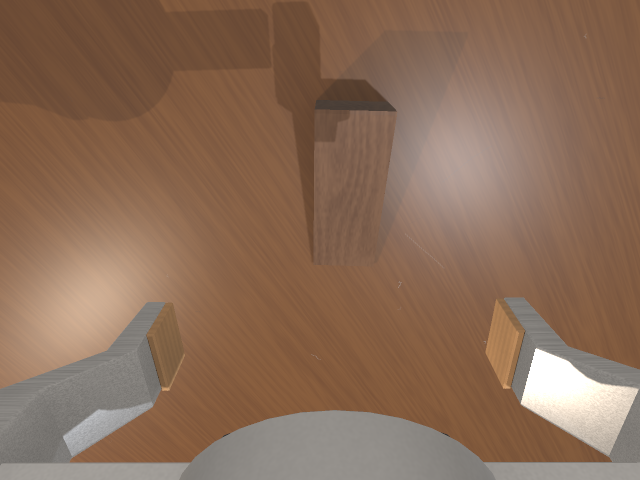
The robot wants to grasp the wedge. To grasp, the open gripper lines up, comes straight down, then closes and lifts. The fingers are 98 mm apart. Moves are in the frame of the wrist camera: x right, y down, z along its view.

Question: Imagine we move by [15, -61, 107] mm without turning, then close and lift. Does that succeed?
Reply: No

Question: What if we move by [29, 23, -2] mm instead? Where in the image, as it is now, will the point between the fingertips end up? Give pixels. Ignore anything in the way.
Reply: [425, 401]

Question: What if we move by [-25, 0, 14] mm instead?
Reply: [260, 319]

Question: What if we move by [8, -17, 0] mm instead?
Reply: [358, 275]

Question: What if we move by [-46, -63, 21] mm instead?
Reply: [205, 145]

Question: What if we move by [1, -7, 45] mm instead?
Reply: [331, 289]

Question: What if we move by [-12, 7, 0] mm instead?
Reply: [295, 348]

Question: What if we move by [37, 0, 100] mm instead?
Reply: [392, 289]

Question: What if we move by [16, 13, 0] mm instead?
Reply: [384, 369]
